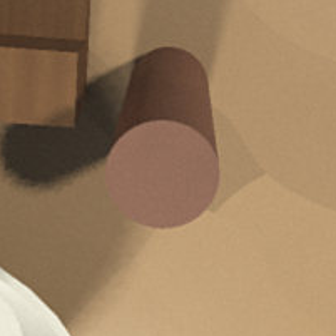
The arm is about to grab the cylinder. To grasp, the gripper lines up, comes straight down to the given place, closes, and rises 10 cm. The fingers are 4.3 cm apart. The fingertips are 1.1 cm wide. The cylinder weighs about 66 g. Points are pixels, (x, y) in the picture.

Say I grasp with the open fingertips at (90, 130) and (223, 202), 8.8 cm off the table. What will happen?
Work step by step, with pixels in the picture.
Way in: clear.
The fingers overlap it by 1.6 cm from their tips.
Width at the pads: 2.9 cm
Once gripped, the pads press on it head-on.
Weight: about 66 g
Center of mass: (166, 122), 0.4 cm horizontally from the middle of where it's gripped
The pads can hold that.
Answer: It's held firmly, and lifts cleanly.
